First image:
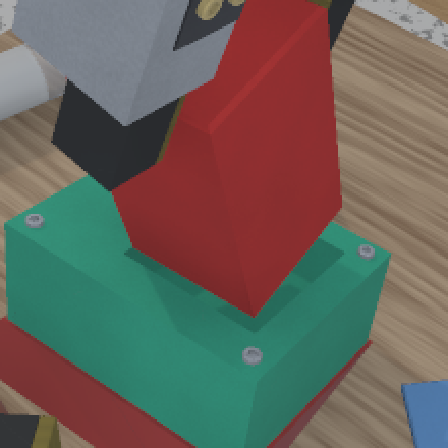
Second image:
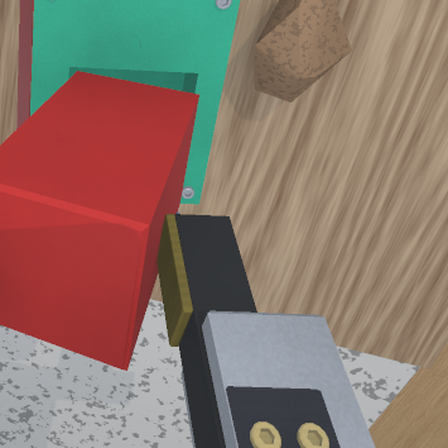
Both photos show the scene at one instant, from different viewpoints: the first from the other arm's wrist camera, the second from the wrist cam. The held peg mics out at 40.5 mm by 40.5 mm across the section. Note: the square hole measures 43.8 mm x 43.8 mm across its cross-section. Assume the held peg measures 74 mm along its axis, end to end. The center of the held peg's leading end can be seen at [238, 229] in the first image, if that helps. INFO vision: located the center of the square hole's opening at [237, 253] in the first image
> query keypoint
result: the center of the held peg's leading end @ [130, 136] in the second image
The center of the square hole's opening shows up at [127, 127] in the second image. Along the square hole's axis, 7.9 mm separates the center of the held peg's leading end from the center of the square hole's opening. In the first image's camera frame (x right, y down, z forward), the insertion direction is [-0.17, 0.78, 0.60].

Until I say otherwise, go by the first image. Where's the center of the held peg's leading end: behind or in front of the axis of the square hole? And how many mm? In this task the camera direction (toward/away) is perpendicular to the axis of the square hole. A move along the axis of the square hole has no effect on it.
behind, 0.5 mm
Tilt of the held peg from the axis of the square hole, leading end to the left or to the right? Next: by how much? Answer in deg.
right, 12.3°
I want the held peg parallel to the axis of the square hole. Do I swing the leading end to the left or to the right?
left
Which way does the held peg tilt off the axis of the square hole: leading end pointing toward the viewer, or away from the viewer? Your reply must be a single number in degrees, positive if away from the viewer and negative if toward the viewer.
17.9
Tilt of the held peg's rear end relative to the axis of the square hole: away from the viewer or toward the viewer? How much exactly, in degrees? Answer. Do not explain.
toward, 17.9°
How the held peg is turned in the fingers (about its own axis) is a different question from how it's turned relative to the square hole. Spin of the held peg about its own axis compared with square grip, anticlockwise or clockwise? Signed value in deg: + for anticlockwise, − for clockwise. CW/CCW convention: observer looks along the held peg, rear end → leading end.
-0.3
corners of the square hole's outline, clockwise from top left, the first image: [123, 253], [223, 185], [345, 252], [254, 333]
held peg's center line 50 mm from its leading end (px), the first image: [210, 106]
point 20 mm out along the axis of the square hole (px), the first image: [246, 195]
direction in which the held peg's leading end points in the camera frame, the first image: [0.07, 0.58, 0.81]
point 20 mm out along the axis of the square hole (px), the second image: [134, 157]
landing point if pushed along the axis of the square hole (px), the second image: [127, 125]
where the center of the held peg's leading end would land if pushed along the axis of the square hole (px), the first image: [235, 251]
